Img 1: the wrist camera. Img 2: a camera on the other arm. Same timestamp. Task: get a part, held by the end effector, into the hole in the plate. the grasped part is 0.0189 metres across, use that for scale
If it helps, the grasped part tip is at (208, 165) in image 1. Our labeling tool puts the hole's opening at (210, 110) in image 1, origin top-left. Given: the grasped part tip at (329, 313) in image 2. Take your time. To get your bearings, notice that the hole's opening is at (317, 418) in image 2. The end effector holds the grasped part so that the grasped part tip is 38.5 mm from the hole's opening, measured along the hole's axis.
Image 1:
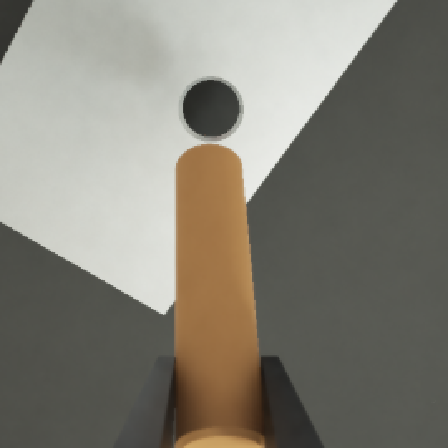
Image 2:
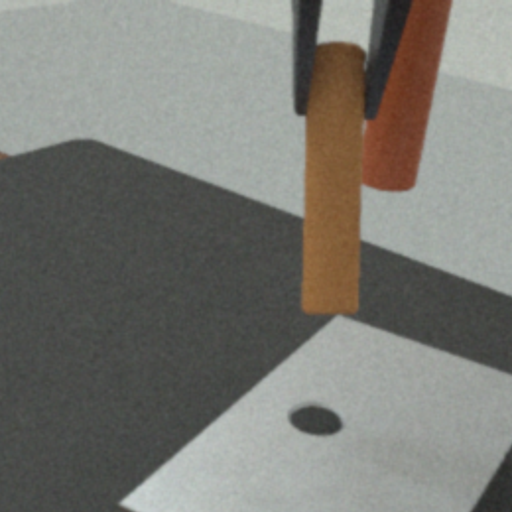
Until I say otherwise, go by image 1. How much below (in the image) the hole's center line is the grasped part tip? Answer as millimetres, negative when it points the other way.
7.0
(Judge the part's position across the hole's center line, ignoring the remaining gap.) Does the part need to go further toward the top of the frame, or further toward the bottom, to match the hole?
Further toward the top
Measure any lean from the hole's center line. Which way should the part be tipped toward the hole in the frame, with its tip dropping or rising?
dropping
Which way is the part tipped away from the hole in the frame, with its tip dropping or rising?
rising
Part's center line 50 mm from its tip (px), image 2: (333, 157)
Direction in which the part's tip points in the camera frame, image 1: [-0.04, -0.79, 0.62]
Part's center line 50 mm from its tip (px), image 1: (215, 316)
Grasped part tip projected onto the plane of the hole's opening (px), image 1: (210, 130)
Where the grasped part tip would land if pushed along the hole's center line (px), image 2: (315, 407)
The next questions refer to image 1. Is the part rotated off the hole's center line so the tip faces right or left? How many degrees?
Left, 2.2°
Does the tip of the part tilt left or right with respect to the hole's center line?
Left
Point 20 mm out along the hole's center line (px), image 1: (210, 124)
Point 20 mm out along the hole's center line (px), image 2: (324, 371)
